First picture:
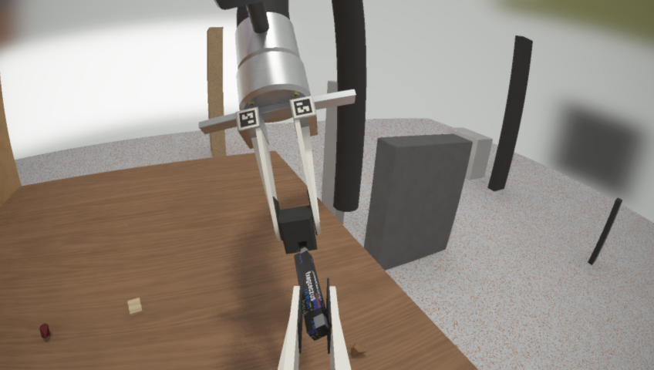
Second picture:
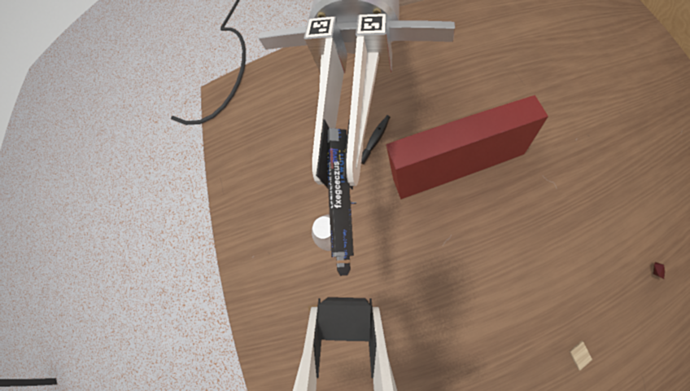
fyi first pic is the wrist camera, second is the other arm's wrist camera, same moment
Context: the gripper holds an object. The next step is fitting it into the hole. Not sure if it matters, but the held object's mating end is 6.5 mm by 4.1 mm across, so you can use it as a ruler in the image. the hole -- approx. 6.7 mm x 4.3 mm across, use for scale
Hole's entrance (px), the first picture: [302, 244]
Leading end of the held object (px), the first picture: [301, 248]
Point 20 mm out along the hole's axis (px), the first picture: [303, 261]
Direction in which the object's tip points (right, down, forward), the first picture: [-0.18, -0.33, 0.93]
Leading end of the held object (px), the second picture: [343, 275]
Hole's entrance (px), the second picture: [342, 298]
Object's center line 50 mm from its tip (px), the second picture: [338, 175]
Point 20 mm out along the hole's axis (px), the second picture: [343, 257]
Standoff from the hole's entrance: 11 mm
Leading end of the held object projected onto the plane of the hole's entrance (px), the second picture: [342, 298]
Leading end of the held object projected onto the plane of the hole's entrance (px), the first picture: [301, 239]

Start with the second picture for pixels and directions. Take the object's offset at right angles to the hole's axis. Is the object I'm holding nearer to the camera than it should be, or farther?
It's nearer than it should be.

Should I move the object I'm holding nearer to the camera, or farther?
I should move it farther.

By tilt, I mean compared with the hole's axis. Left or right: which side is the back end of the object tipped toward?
Left

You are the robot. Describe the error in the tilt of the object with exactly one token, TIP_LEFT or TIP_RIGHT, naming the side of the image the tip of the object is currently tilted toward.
TIP_RIGHT

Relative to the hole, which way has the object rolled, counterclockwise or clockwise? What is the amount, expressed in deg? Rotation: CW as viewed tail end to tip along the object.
Unclear from this view: somewhere between 8° counterclockwise and 37° counterclockwise. I'd look again from closer, or from another side.

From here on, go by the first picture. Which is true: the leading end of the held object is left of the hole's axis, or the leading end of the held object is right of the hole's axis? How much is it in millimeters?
Left, 1 mm
